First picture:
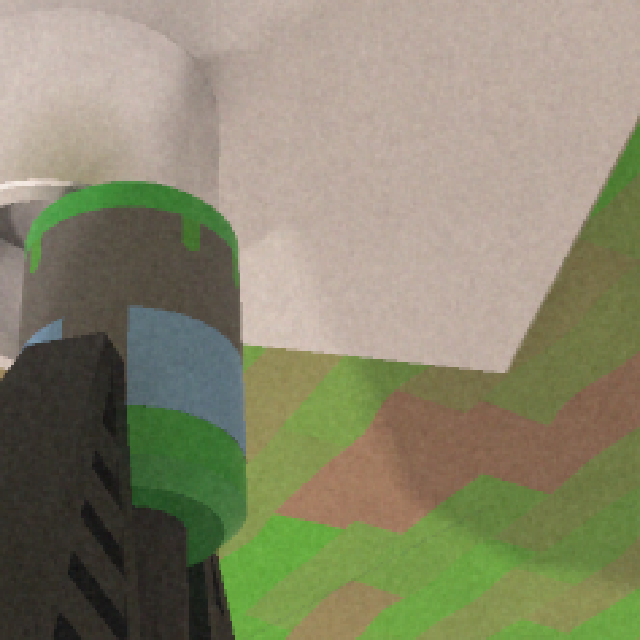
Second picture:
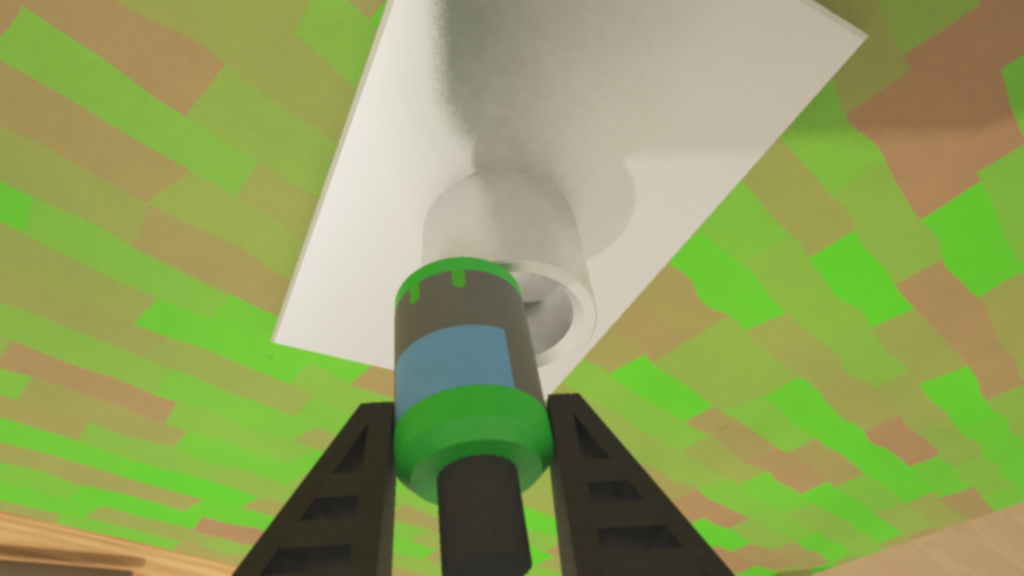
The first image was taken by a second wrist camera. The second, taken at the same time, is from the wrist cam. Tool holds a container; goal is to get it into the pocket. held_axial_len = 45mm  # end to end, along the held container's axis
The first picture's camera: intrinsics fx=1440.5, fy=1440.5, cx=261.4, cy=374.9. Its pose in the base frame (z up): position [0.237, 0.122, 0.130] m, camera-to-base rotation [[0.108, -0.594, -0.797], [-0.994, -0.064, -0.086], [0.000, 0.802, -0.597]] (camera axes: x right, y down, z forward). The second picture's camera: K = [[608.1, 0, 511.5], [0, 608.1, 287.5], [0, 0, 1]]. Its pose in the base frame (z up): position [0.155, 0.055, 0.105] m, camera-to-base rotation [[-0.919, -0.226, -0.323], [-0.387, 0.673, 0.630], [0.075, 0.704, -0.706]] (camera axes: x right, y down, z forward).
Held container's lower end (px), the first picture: (133, 236)
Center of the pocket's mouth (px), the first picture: (61, 290)
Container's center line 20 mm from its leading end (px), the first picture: (130, 406)
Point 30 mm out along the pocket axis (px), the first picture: (35, 533)
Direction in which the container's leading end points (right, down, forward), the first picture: [-0.04, -0.83, 0.55]
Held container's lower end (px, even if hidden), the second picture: (458, 296)
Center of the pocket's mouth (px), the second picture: (508, 327)
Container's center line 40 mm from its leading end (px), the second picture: (482, 528)
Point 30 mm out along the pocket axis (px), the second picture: (523, 477)
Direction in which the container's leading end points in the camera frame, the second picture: [-0.14, -0.69, 0.71]
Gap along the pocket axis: 2.7 mm
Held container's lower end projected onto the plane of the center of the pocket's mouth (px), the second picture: (457, 285)
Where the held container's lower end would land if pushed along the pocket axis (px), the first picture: (134, 216)
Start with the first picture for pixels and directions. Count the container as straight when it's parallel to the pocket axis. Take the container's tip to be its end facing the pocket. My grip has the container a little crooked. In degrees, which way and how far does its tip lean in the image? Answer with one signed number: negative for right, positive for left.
2.5°
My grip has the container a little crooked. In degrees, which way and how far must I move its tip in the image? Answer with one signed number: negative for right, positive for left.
-2.5°
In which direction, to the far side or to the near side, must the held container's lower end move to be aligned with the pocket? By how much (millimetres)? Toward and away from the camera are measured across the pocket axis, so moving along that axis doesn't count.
Far side, 12.8 mm
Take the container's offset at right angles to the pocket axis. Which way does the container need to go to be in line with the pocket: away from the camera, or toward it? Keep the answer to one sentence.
It needs to go away from the camera.
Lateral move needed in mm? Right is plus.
-6.8 mm
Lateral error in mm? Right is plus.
6.8 mm
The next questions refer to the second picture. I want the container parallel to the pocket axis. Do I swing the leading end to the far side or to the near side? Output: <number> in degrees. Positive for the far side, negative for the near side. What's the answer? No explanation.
-1.0
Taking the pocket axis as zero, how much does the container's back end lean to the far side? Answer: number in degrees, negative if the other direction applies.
-1.0
